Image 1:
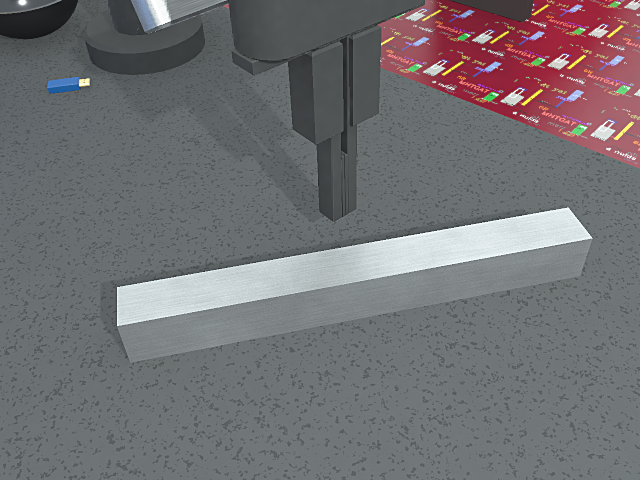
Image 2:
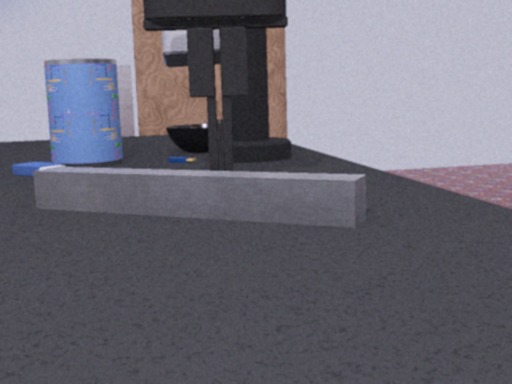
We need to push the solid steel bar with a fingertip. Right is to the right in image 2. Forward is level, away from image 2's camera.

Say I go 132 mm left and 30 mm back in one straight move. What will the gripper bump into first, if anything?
The solid steel bar
